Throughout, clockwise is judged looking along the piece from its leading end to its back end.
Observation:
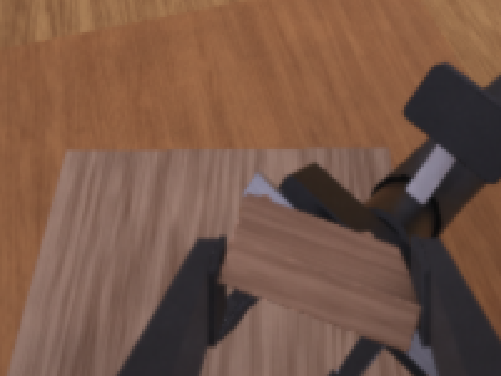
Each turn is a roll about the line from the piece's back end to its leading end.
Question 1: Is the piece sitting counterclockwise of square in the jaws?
yes
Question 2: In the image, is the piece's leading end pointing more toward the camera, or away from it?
away
